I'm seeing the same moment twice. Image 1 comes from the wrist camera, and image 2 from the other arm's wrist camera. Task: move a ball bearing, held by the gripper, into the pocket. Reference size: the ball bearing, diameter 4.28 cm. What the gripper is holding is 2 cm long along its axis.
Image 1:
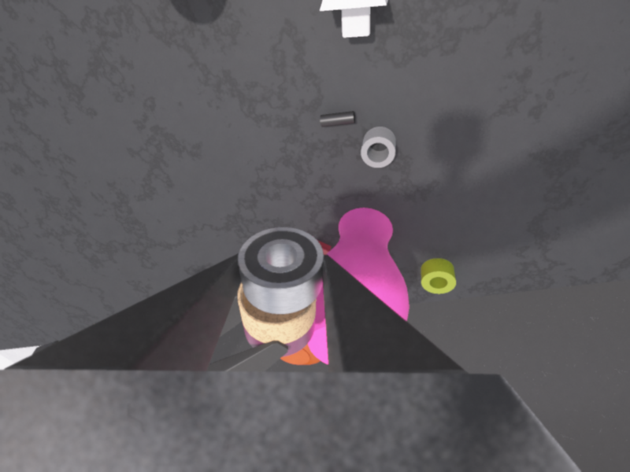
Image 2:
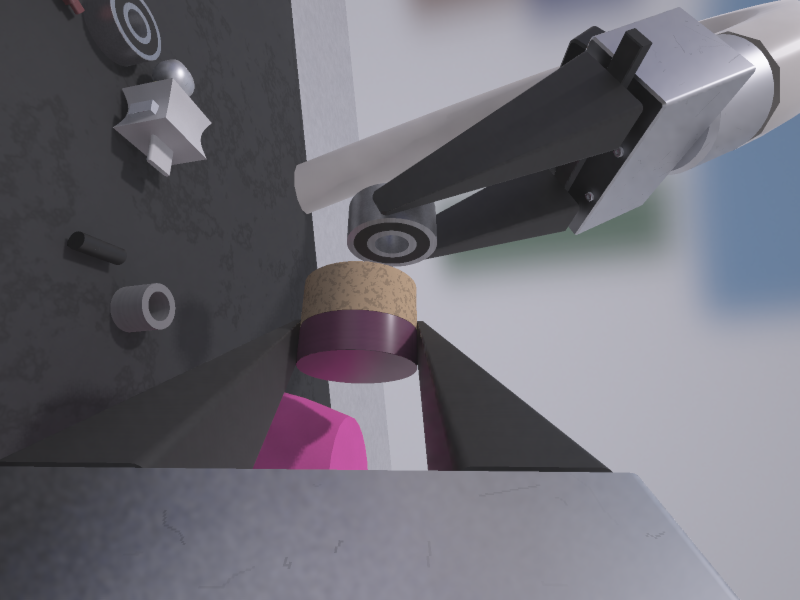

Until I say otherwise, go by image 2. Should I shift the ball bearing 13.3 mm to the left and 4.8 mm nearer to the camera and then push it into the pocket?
Yes. It's already straight, so go ahead.
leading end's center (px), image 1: (282, 280)
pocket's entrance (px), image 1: (277, 291)
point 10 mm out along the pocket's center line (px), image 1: (276, 280)
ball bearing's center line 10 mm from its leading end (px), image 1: (281, 267)
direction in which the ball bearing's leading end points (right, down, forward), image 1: [-0.01, 0.75, 0.66]
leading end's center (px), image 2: (391, 244)
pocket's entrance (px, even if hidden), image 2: (361, 288)
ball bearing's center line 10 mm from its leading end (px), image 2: (392, 227)
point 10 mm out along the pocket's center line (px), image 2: (362, 268)
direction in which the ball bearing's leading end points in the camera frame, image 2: [-0.01, 0.90, -0.44]
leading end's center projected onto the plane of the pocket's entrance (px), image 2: (391, 293)
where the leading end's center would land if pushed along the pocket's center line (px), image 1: (284, 309)
